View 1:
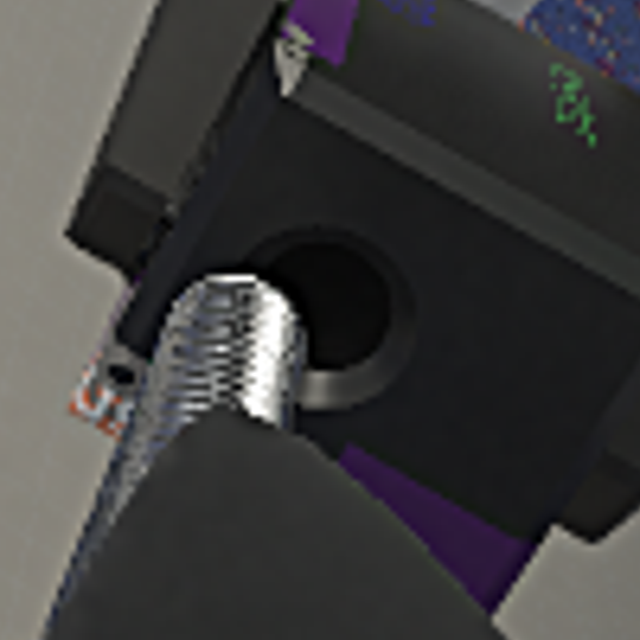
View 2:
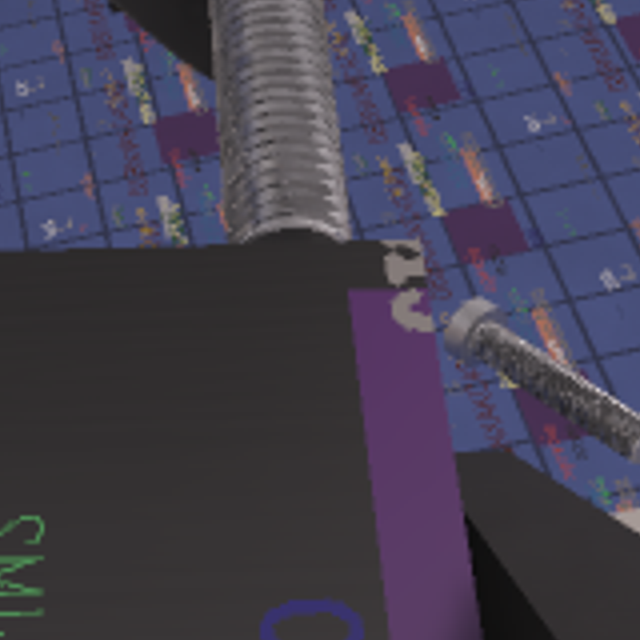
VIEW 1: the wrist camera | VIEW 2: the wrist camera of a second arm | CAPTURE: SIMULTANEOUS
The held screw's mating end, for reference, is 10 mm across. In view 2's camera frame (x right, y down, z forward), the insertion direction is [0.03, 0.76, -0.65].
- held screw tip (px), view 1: (235, 337)
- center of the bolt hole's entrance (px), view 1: (320, 317)
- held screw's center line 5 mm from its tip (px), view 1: (226, 367)
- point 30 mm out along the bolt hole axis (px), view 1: (279, 512)
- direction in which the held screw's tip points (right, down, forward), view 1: [0.18, -0.18, 0.97]
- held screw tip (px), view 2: (292, 270)
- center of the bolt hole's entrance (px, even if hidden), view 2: (223, 384)
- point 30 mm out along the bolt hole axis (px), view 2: (207, 118)
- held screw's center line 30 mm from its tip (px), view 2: (268, 28)
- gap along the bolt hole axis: 11.4 mm
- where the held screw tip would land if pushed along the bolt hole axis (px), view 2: (302, 380)
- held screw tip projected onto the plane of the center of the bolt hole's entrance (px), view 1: (254, 276)
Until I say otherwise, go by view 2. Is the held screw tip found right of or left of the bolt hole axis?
right
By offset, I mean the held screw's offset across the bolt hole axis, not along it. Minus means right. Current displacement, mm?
-5.8 mm
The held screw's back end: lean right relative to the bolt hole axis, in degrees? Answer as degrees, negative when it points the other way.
0
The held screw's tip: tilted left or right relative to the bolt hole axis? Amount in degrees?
0°
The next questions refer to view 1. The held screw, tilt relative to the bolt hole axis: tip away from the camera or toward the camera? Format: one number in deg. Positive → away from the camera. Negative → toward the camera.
0
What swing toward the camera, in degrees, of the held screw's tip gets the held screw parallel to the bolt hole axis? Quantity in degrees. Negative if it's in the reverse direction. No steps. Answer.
0
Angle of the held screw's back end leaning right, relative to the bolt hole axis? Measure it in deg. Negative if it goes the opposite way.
0
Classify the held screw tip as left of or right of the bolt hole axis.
left
